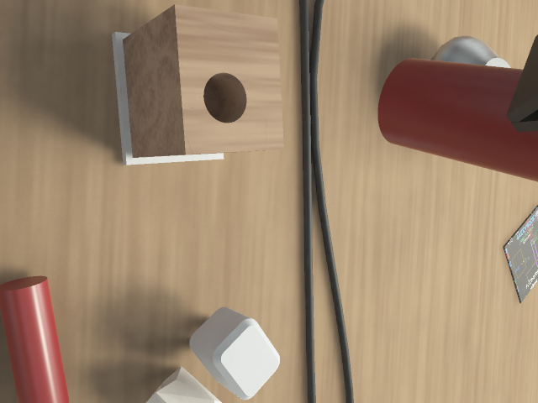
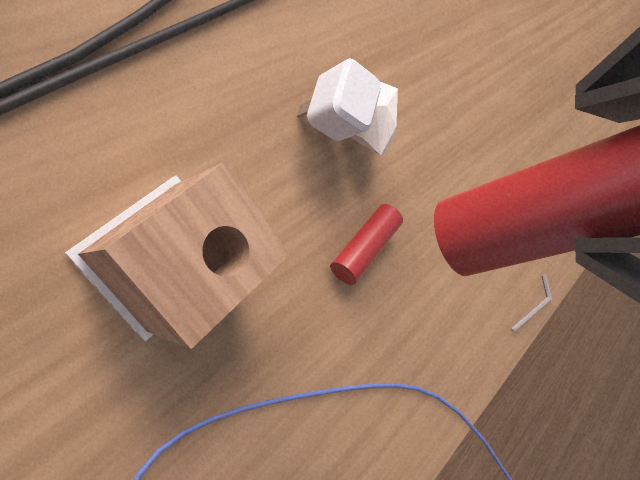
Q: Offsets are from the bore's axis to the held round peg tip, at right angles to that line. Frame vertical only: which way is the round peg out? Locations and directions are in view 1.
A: Toward the bottom
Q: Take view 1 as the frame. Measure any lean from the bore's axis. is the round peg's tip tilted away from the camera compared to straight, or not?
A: no
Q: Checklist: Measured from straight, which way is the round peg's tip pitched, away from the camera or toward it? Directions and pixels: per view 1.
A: The tip is pitched 2° toward the camera.
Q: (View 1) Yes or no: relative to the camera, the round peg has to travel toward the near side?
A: No
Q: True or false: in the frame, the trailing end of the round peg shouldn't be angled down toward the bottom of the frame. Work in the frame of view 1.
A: True
